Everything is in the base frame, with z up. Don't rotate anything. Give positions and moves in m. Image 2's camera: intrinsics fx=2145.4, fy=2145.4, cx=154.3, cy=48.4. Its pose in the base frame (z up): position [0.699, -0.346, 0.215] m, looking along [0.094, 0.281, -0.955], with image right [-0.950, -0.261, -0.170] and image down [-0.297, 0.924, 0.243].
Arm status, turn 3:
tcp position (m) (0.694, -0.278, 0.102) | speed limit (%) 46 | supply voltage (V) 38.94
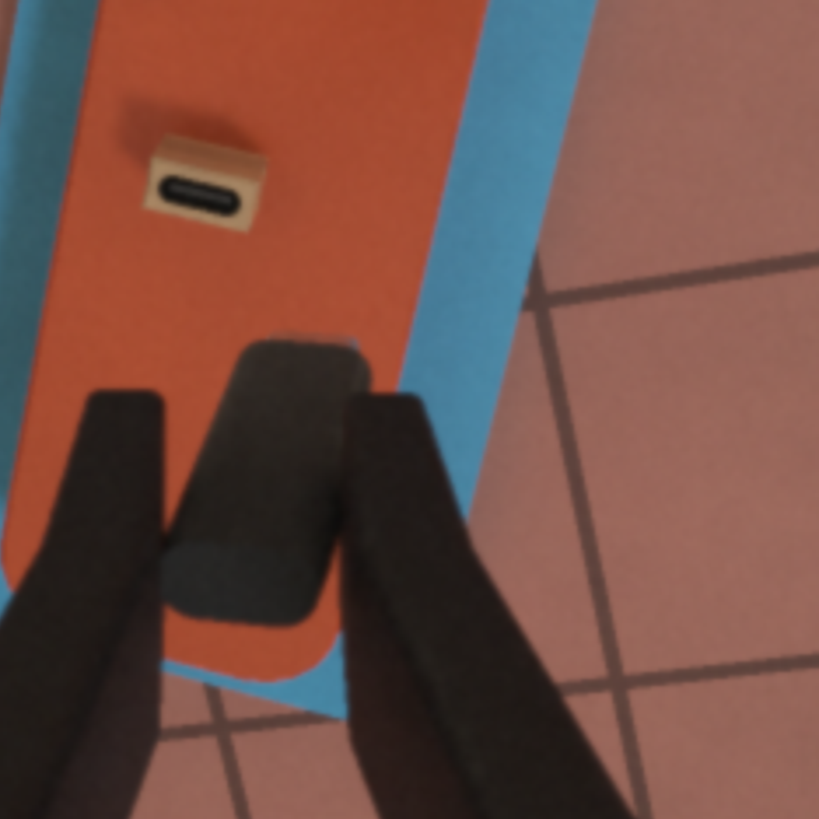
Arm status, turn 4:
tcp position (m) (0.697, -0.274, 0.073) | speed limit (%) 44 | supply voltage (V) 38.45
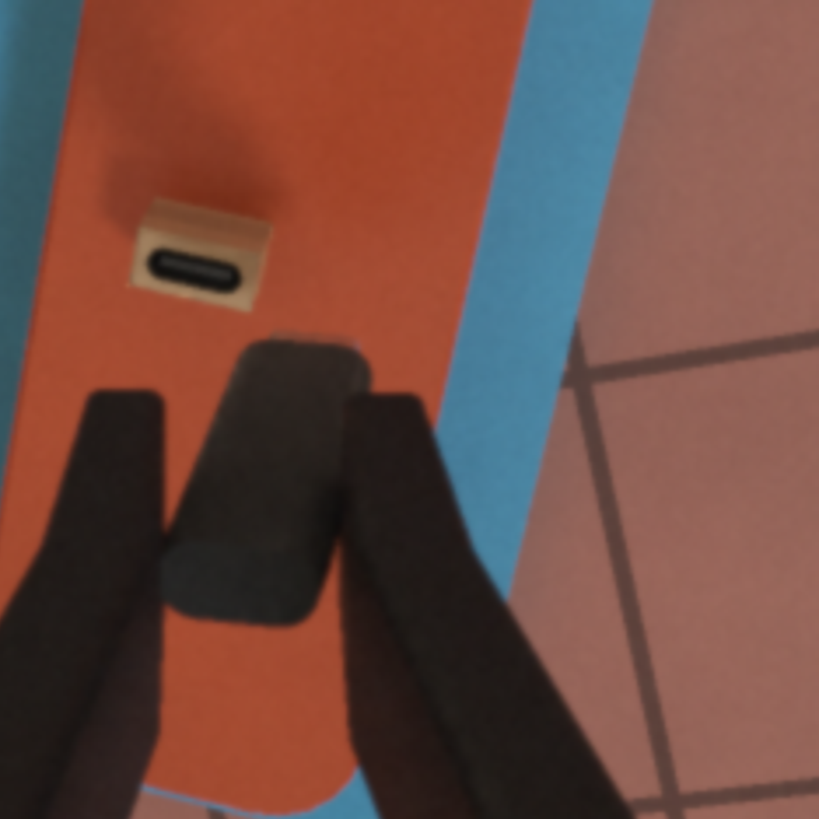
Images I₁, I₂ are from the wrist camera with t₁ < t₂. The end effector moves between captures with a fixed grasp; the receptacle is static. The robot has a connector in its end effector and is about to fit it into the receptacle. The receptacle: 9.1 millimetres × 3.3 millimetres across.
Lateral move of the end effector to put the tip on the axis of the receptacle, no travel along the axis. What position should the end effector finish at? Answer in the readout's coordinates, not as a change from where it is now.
(0.709, -0.274, 0.073)
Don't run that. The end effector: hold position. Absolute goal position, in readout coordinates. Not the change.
(0.697, -0.274, 0.073)
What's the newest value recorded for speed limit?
44%
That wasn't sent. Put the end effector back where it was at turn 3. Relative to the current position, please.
(-0.003, -0.004, 0.029)
